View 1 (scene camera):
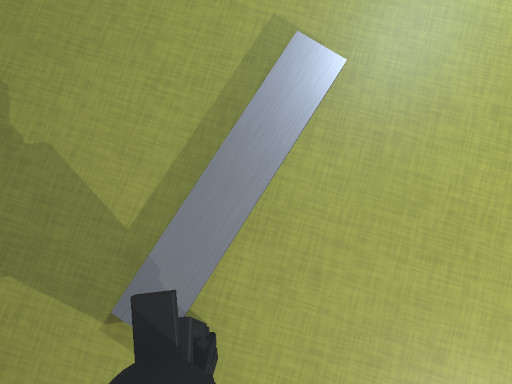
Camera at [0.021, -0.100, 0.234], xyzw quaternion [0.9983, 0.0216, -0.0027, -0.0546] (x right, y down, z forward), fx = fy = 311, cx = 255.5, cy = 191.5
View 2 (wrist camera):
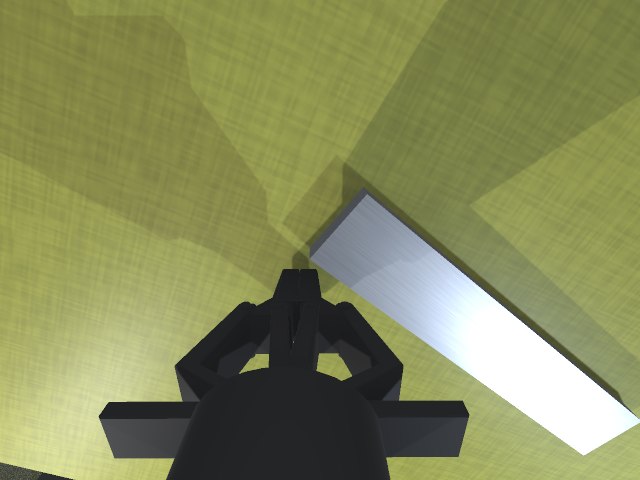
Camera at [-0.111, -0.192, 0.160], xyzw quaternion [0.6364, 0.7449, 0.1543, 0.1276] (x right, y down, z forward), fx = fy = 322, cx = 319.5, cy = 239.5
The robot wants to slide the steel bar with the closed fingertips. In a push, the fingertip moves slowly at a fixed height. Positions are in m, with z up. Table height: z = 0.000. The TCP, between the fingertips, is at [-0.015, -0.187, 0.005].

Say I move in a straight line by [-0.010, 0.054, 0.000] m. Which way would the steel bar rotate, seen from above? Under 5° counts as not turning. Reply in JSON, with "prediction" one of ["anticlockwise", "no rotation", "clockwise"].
{"prediction": "clockwise"}
